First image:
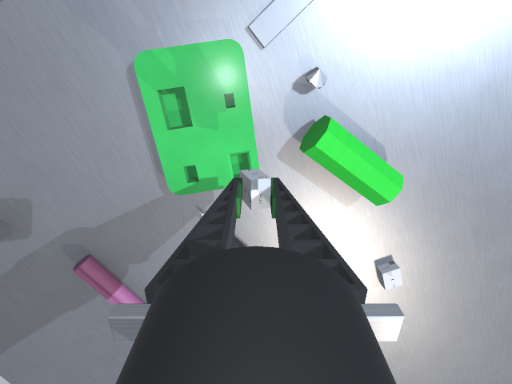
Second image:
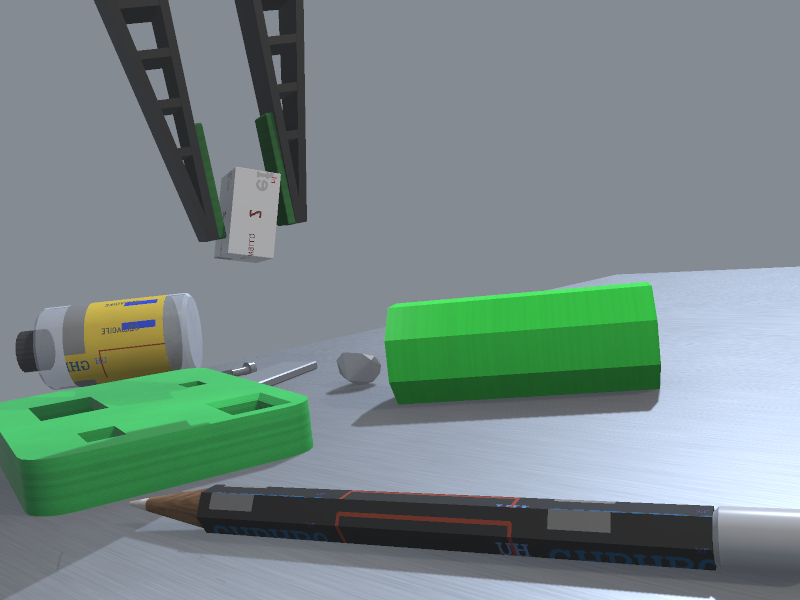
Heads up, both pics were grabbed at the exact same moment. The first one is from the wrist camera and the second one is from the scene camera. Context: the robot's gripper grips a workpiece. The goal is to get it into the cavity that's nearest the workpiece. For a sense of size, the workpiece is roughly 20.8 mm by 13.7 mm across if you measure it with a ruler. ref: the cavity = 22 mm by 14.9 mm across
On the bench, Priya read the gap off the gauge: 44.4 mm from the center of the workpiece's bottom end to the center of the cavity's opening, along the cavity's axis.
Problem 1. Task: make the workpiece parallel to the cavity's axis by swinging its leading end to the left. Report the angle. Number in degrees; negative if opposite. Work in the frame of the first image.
-13

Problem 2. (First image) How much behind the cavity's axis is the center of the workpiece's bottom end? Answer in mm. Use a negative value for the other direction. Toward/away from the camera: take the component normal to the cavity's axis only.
0

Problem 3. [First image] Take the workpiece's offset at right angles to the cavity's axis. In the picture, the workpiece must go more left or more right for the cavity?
More left

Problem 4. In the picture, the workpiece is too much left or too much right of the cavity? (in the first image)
Too much right

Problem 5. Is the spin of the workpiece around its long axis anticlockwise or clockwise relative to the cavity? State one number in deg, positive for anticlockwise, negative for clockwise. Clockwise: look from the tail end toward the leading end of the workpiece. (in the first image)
-8

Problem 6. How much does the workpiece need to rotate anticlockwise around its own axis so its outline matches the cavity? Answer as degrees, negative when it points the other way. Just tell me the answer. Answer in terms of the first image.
8
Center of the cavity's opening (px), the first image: (240, 166)
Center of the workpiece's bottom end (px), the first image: (249, 183)
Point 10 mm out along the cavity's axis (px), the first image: (241, 170)
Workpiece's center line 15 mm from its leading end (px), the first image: (255, 189)
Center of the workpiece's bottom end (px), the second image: (242, 258)
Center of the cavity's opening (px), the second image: (247, 403)
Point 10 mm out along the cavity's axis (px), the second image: (243, 371)
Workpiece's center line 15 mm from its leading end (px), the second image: (247, 210)
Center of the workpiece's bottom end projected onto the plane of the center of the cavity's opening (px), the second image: (260, 400)
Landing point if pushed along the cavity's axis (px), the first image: (245, 165)

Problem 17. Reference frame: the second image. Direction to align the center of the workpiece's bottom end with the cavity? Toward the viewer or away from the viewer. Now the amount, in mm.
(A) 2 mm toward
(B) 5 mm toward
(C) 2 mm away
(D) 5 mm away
A
